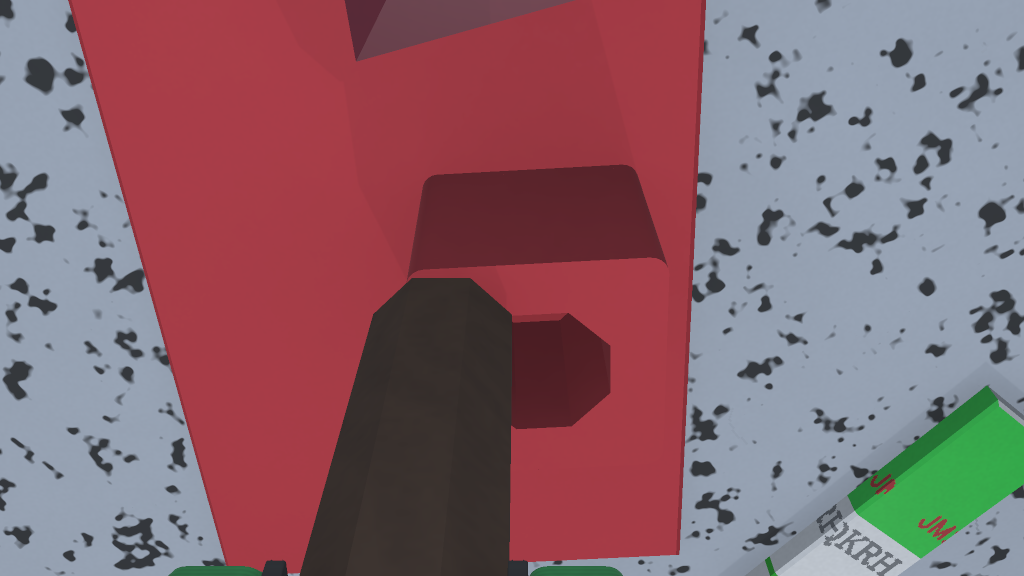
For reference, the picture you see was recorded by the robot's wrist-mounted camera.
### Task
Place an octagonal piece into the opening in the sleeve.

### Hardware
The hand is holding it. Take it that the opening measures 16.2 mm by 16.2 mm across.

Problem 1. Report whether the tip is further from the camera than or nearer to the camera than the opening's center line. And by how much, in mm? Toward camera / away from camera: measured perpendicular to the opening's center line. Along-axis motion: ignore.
5.7 mm nearer
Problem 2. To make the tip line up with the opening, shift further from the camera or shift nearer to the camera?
Further
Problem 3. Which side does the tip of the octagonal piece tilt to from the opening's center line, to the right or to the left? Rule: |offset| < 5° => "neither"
neither
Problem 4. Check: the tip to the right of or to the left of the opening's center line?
Left
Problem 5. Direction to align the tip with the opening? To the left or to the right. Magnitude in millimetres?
11.3 mm right
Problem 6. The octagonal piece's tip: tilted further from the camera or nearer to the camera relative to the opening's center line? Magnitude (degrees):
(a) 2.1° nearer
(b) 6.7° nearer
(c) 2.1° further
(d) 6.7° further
c
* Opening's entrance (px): (541, 373)
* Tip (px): (443, 339)
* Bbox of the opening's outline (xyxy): [471, 313, 610, 428]
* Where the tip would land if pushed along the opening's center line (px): (444, 331)
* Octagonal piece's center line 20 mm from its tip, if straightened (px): (433, 453)
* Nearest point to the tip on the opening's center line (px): (542, 381)
